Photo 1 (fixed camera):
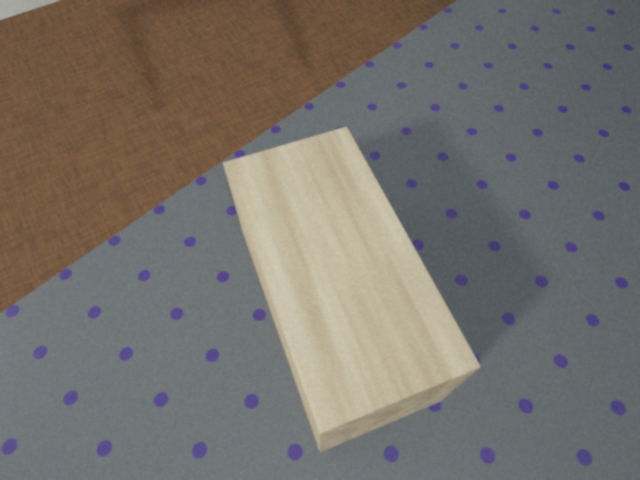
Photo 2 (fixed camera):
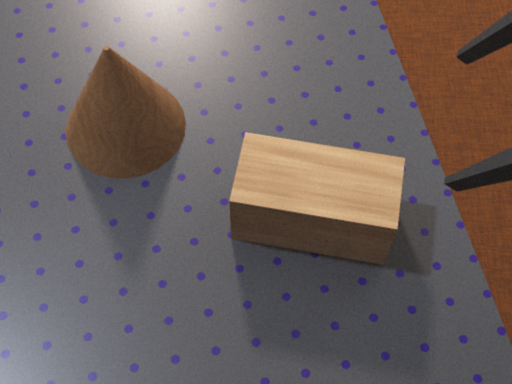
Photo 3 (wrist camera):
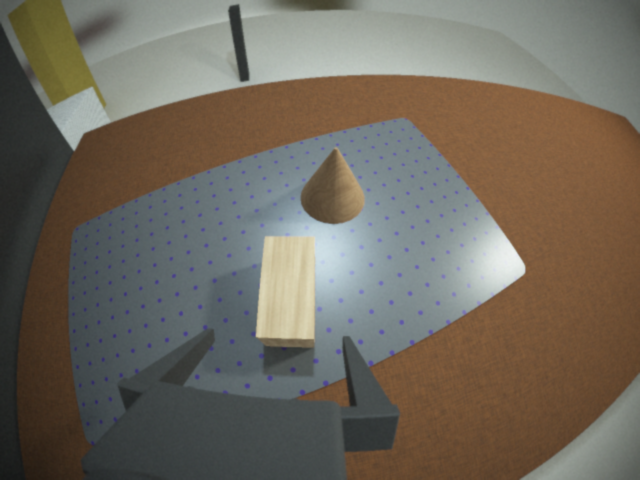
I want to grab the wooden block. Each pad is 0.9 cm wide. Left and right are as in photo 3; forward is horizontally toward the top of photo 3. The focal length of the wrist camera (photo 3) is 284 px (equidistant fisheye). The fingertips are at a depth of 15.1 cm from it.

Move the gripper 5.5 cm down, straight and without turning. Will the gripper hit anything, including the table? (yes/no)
no

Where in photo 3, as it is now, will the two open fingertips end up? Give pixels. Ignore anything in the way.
[238, 348] and [336, 353]

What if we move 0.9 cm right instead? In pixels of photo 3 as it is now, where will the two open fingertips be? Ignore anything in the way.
[229, 336] and [358, 341]

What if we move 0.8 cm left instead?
[202, 333] and [328, 342]

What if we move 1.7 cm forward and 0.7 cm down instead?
[221, 309] and [340, 315]

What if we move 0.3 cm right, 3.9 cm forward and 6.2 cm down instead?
[247, 303] and [338, 307]
